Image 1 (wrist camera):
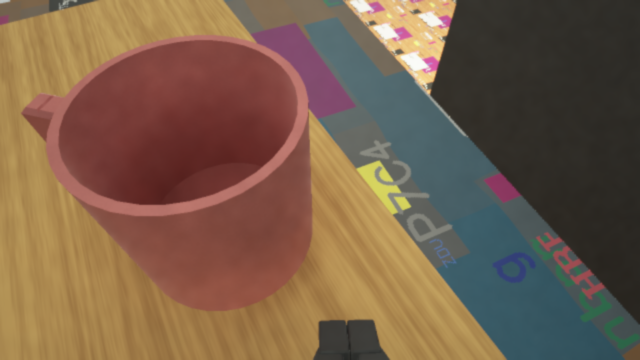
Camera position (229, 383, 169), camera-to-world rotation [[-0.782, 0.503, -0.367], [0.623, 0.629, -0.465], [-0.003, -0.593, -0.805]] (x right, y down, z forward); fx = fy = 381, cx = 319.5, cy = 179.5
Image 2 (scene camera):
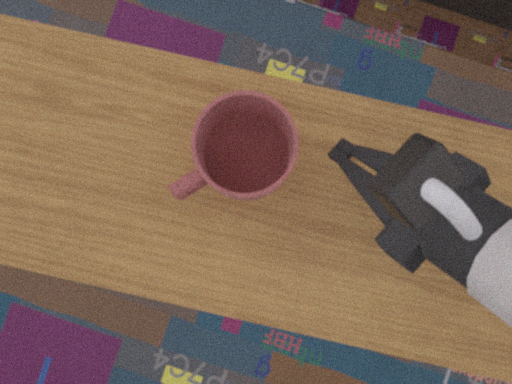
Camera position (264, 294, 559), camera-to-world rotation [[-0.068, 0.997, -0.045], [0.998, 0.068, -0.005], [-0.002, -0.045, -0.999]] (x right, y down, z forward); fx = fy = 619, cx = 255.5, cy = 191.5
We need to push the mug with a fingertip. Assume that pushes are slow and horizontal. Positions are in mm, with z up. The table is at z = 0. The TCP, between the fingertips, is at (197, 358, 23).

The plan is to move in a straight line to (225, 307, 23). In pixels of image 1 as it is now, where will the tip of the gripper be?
(210, 270)

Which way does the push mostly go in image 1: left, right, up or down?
left

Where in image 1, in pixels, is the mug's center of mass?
(202, 186)

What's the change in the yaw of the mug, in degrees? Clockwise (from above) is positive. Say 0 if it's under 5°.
18
